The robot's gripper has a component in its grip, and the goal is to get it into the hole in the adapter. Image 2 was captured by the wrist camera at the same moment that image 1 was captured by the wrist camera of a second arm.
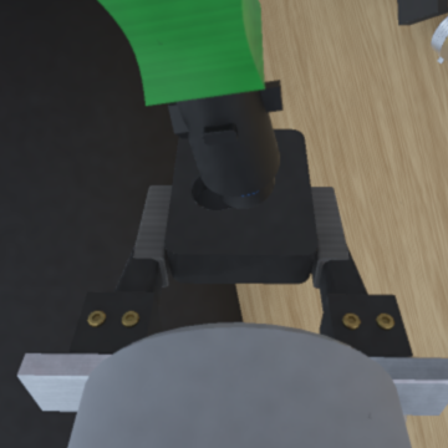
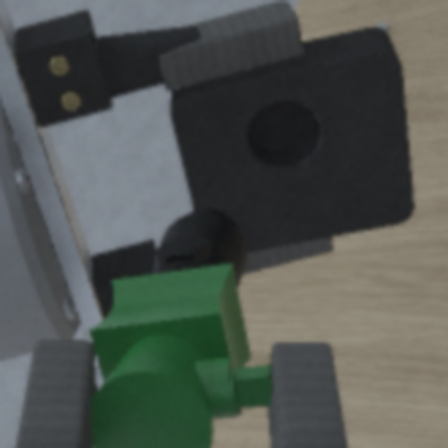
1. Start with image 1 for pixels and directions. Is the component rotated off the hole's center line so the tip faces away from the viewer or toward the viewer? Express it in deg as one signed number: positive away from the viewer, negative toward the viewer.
5

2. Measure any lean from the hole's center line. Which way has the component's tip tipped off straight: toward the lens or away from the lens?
Away from the lens, by 5°.

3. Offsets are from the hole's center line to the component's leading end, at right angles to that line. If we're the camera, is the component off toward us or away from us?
toward us

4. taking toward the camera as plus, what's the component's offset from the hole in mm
+19.3 mm

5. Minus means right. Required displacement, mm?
7.4 mm

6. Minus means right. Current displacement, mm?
-7.4 mm
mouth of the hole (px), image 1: (217, 188)
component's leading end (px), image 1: (245, 184)
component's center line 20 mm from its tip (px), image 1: (228, 126)
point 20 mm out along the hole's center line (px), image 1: (215, 139)
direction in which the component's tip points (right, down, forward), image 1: [0.19, 0.55, 0.81]
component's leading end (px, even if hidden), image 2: (208, 238)
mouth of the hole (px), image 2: (283, 135)
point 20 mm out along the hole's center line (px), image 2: (290, 179)
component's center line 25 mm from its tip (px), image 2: (192, 288)
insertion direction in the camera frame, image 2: [0.02, -0.62, 0.78]
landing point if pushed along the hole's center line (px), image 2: (207, 184)
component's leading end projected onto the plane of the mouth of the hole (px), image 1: (244, 240)
